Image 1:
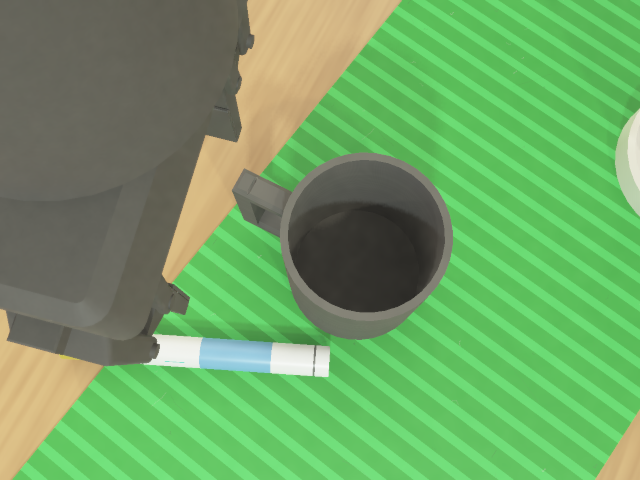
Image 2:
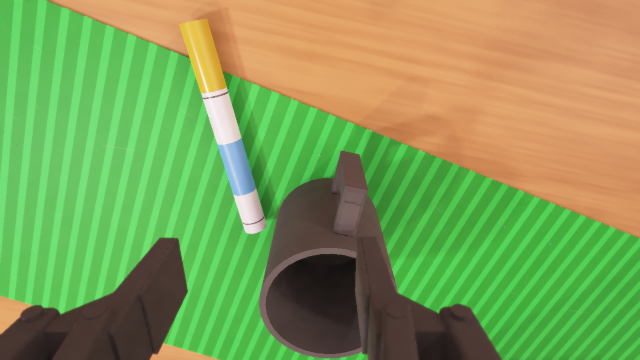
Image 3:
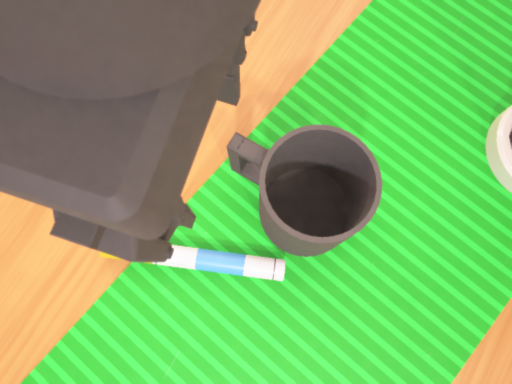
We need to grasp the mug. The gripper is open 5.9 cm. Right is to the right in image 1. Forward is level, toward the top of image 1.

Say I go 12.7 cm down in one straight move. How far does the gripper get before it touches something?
About 6.6 cm
